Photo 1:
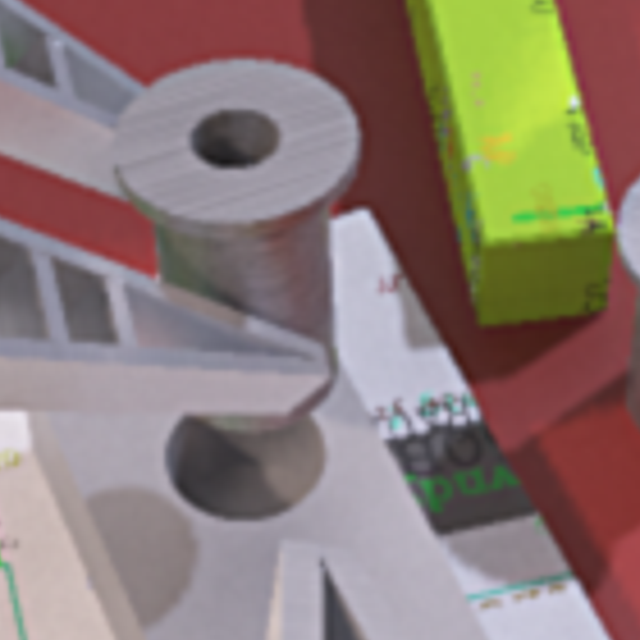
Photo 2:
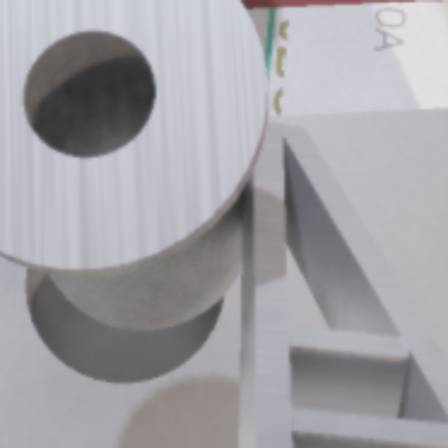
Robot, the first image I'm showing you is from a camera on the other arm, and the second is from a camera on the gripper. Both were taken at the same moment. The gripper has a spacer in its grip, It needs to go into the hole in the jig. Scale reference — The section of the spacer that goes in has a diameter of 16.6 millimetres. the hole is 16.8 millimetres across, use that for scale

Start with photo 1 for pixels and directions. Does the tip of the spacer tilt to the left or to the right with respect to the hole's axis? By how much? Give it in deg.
Right, 1°
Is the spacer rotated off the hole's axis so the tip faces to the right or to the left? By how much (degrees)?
Right, 1°
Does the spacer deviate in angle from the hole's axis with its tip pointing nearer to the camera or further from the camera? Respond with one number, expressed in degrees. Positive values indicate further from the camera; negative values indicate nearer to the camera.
-7
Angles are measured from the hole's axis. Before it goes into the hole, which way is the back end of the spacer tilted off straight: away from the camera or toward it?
The back end is tilted 7° away from the camera.
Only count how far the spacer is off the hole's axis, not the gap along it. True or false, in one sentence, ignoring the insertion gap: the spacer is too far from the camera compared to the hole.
False, it is not too far from the camera.
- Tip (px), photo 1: (254, 369)
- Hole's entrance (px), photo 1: (245, 454)
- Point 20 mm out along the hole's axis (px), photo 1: (237, 336)
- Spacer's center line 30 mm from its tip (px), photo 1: (235, 141)
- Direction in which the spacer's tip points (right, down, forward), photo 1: [0.02, 0.72, 0.70]
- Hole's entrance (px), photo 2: (126, 282)
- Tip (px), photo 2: (147, 222)
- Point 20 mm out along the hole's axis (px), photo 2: (123, 222)
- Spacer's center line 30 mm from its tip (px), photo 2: (90, 95)
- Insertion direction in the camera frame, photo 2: [-0.09, 0.38, 0.92]
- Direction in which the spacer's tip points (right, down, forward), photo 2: [0.03, 0.40, 0.92]
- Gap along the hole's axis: 16 mm
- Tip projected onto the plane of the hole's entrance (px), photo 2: (147, 271)
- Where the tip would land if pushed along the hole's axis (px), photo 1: (259, 465)
